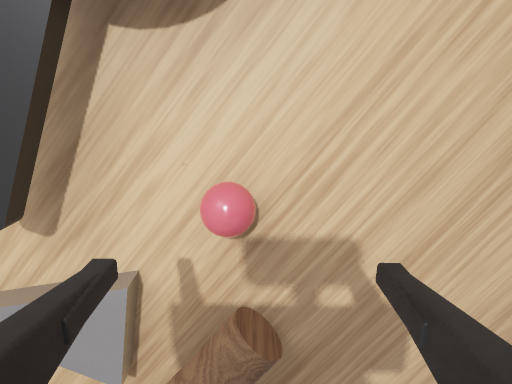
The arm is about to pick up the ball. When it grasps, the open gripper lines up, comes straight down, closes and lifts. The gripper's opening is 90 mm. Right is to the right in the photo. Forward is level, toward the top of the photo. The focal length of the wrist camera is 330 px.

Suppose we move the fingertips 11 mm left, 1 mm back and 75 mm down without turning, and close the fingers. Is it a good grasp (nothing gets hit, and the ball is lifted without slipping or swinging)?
Yes

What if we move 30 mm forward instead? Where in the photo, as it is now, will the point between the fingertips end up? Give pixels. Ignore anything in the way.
(247, 188)

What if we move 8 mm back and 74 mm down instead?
(249, 217)

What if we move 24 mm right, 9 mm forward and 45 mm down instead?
(298, 206)

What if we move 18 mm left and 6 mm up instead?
(194, 279)
